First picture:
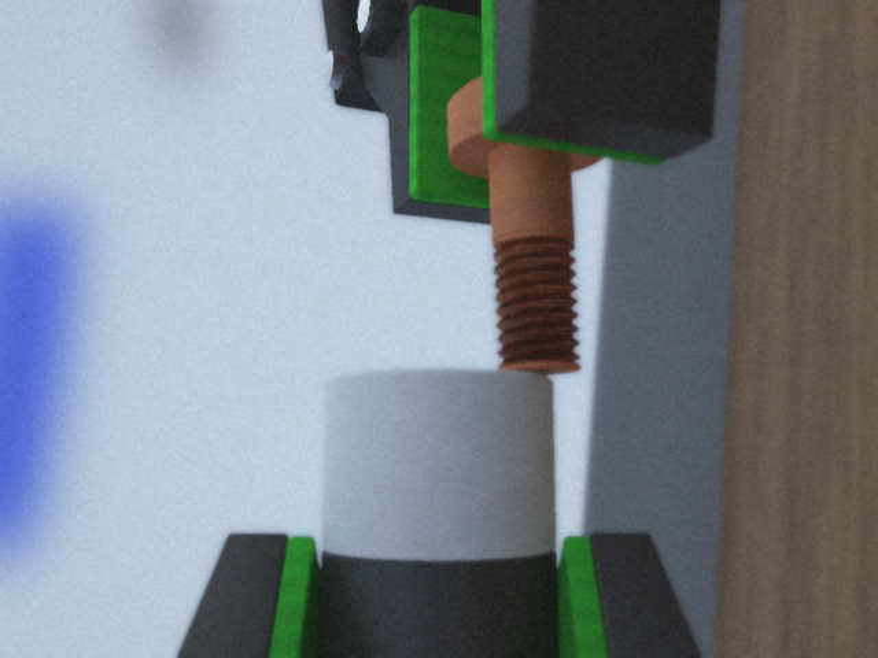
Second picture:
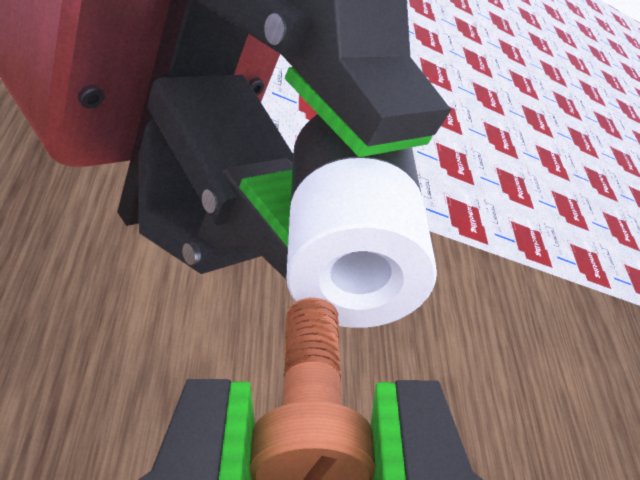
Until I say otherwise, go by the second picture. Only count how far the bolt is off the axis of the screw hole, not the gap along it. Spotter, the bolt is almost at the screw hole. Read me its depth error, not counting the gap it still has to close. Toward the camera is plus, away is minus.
-6.6 mm
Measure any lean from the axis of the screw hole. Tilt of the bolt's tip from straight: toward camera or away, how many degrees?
Away, 1.5°
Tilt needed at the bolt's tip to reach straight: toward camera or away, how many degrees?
Toward, 1.5°
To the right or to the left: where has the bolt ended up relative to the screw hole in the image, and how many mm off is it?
To the left, 7.4 mm
